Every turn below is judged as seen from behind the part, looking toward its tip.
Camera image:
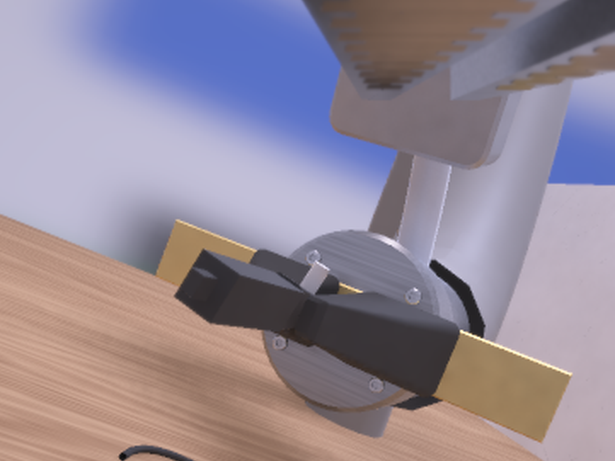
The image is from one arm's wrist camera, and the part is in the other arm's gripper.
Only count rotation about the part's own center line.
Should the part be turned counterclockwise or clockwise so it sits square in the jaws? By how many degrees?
12° clockwise
